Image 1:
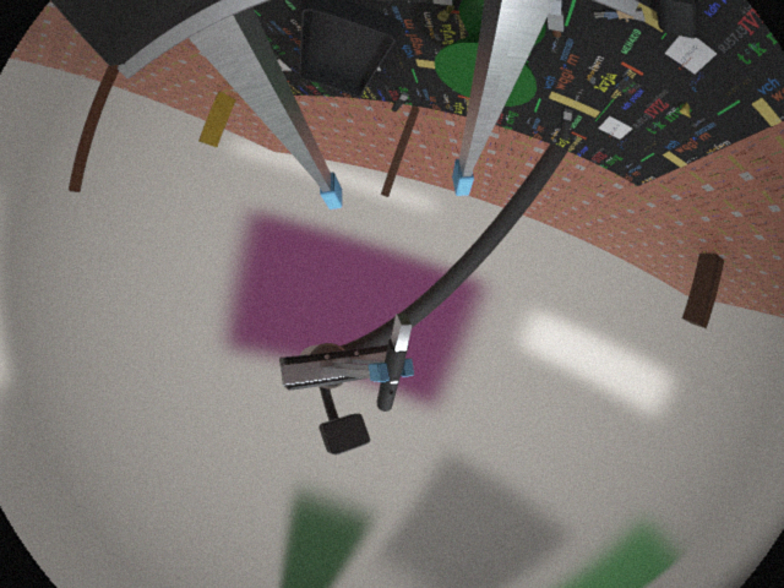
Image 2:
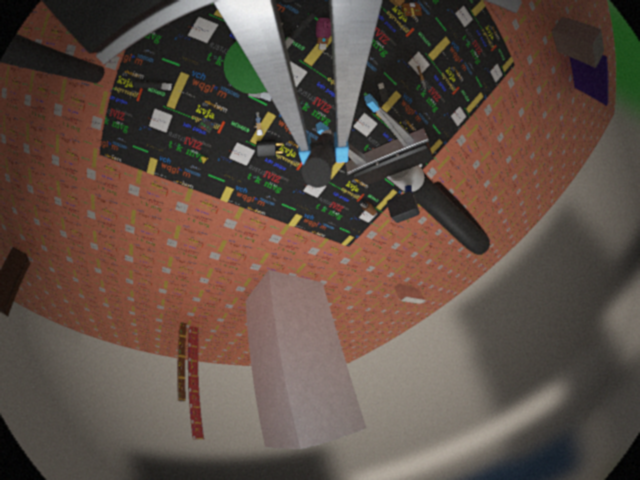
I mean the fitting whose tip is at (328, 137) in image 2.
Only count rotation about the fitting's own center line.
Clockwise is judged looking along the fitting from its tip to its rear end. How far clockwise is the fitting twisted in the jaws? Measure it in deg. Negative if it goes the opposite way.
+13
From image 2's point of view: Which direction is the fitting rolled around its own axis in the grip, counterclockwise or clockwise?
counterclockwise
